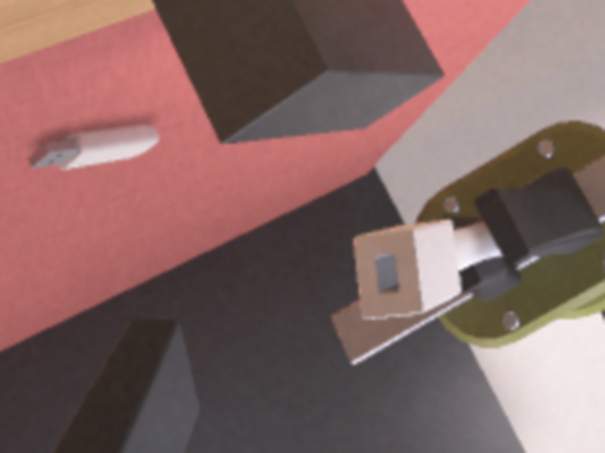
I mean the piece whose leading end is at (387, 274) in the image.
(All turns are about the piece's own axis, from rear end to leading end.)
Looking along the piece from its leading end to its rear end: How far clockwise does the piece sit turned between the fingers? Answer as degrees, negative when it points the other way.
21
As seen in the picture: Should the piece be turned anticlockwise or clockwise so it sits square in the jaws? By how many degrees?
21° anticlockwise
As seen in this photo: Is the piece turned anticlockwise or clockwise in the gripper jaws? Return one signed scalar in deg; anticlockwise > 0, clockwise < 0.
-21
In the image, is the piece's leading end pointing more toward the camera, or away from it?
toward
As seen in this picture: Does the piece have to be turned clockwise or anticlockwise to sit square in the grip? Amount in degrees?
21° anticlockwise
